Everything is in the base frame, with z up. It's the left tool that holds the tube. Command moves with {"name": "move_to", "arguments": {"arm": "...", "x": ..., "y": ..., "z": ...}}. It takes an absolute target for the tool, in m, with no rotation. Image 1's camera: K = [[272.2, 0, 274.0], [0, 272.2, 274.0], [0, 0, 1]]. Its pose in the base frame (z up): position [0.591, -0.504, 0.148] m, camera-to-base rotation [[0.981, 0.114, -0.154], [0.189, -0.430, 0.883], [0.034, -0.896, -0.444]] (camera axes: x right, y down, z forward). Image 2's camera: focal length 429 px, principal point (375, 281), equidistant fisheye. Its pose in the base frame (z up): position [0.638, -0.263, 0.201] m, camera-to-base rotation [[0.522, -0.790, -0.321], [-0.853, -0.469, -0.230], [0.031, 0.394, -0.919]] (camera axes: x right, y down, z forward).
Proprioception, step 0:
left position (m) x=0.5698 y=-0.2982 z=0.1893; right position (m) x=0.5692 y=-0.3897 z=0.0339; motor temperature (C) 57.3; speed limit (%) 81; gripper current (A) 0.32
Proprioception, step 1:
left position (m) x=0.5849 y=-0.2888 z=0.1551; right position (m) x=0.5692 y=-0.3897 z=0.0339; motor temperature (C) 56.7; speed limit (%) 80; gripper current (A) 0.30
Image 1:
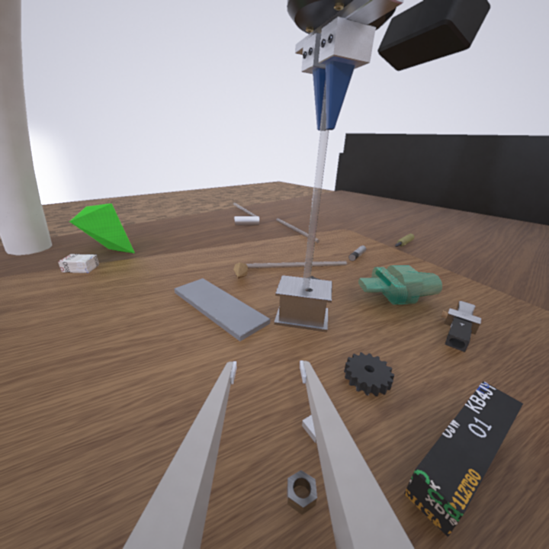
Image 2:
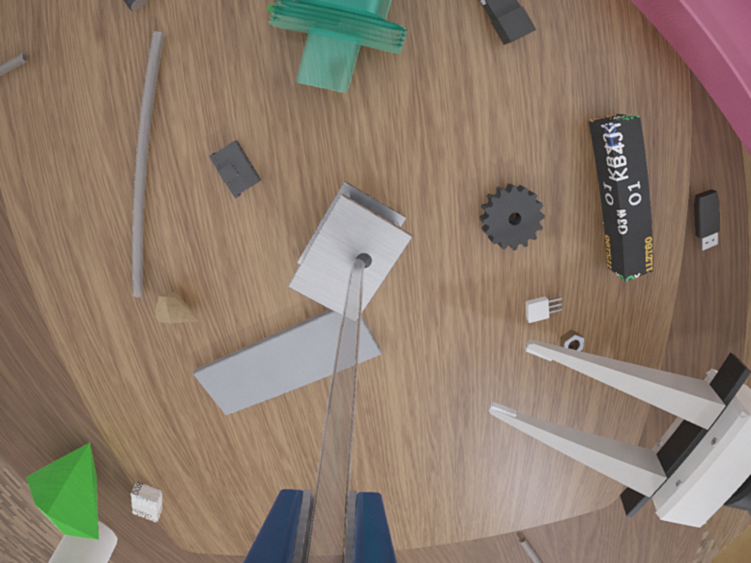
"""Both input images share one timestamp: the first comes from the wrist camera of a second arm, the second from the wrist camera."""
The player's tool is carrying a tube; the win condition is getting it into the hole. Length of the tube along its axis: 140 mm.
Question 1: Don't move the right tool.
{"name": "move_to", "arguments": {"arm": "right", "x": 0.5692, "y": -0.3897, "z": 0.0339}}
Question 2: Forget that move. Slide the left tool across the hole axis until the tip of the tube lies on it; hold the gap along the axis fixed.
{"name": "move_to", "arguments": {"arm": "left", "x": 0.5879, "y": -0.2900, "z": 0.1551}}
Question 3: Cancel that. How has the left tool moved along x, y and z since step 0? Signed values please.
x=0.0151 y=0.0094 z=-0.0342
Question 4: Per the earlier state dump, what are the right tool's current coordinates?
x=0.5692 y=-0.3897 z=0.0339
